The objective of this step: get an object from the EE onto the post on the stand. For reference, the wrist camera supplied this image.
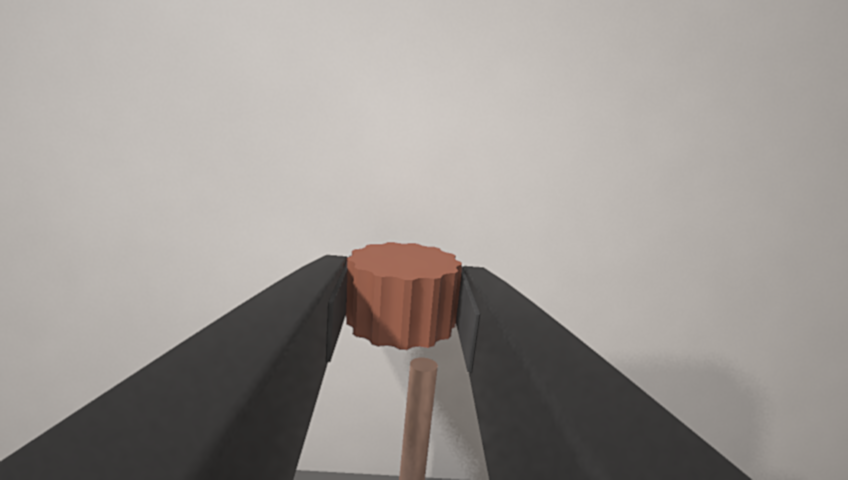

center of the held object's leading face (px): (401, 321)
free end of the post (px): (423, 364)
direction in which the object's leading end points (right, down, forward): [-0.07, 0.96, 0.29]
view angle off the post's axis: 61°
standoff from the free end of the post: 14.1 mm
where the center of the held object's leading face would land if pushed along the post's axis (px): (396, 368)
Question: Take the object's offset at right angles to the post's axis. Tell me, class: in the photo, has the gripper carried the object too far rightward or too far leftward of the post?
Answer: It has carried it too far leftward.
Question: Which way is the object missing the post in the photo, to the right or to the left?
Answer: It's missing it to the left.
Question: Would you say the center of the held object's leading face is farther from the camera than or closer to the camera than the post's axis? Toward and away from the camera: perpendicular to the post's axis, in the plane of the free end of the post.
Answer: closer
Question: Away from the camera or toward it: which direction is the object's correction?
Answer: Away from the camera.
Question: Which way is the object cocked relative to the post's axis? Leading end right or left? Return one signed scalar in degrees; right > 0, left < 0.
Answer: 1
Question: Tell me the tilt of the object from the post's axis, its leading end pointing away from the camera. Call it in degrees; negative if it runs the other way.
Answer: 3
